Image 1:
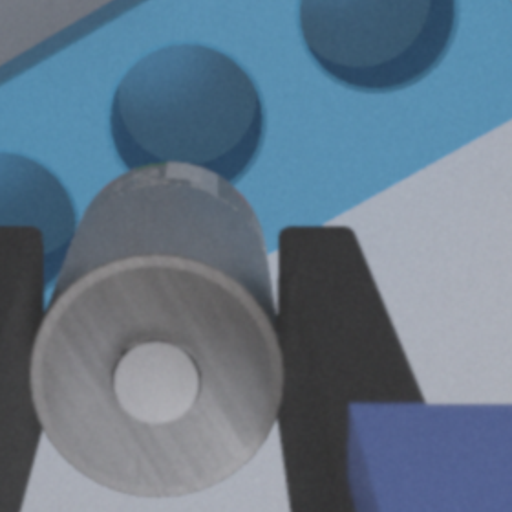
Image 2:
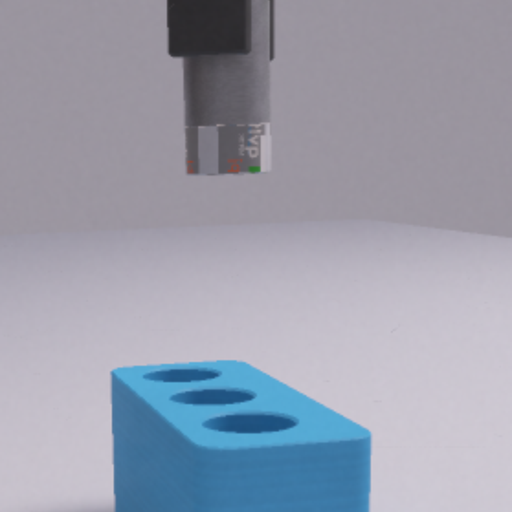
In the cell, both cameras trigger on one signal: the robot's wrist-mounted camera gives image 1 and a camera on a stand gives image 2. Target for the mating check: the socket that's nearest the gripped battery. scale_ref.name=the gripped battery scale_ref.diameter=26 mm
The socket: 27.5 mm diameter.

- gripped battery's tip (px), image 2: x=228, y=173
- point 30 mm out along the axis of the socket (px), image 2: x=210, y=303
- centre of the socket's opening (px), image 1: x=186, y=121
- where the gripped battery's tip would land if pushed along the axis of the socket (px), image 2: x=229, y=397
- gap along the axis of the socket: 70 mm
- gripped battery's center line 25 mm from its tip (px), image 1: x=164, y=309
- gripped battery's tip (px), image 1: x=169, y=257
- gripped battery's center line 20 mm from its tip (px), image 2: x=227, y=106
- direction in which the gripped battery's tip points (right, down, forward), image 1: [0.01, -0.20, 0.98]
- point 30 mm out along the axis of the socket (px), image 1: x=184, y=153

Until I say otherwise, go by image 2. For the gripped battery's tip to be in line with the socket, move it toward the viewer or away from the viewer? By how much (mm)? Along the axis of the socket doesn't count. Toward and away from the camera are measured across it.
3 mm away

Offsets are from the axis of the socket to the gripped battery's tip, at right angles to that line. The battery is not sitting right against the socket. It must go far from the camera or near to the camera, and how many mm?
Far from the camera, by 3 mm.

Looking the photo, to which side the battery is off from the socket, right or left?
Right
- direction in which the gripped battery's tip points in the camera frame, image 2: [0.04, 0.97, 0.25]
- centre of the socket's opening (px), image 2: x=211, y=395
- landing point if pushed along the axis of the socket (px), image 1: x=177, y=156

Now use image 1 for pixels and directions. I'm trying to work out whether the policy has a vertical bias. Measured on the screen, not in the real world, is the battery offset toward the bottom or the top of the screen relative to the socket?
Bottom

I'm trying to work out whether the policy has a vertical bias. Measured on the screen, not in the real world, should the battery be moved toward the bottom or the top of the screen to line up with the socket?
Top
